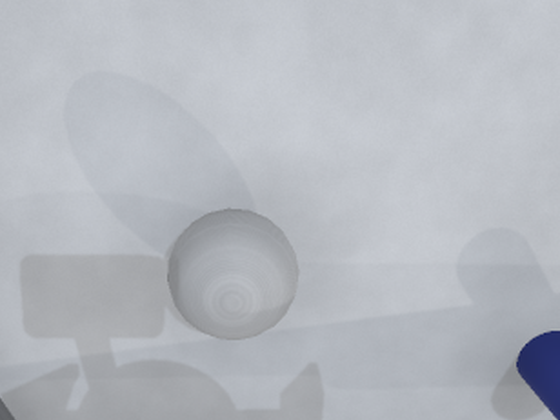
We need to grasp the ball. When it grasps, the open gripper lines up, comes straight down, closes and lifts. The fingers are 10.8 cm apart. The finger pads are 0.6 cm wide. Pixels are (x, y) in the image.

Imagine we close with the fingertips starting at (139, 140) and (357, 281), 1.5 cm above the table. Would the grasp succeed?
No
